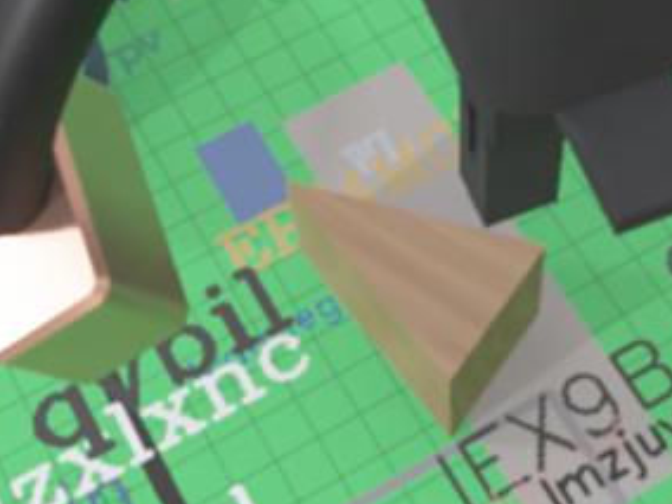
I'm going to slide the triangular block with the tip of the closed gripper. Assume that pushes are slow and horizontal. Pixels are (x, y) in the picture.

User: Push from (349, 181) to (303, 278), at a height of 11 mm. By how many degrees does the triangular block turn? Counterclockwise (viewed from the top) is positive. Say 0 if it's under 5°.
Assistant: 32
